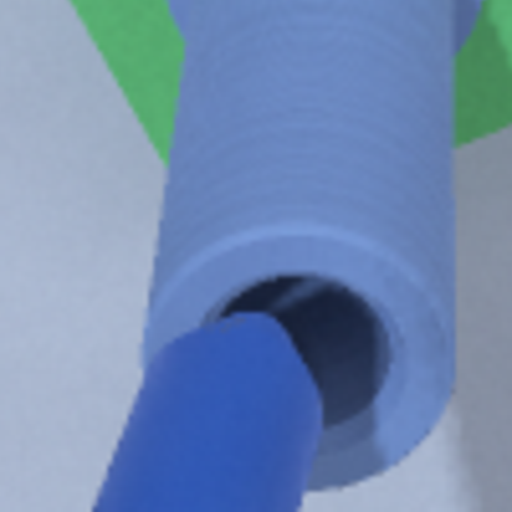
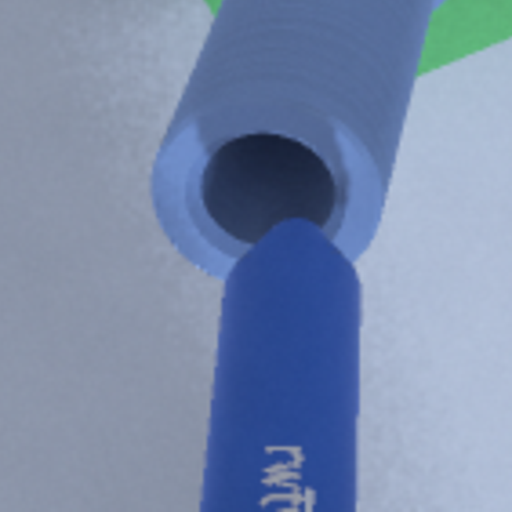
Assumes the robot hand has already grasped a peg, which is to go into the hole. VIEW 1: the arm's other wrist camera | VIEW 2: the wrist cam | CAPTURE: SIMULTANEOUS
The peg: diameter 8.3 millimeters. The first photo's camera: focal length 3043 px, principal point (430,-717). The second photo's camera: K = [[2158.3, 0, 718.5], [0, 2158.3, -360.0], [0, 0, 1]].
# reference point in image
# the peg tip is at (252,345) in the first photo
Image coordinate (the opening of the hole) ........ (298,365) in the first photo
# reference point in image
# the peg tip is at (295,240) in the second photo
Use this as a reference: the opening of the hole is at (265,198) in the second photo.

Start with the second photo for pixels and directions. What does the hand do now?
Tilt the peg's back end 8 degrees left, pivoting on its tip. Move the peg 2.6 mm left and 1.4 mm closer to the camera. Then guide it straight in.
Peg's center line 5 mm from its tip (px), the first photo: (231,409)
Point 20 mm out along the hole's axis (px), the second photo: (194,413)
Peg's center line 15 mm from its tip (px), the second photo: (284,411)
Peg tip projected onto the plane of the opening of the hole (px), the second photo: (299,226)
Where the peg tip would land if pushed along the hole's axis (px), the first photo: (254,325)
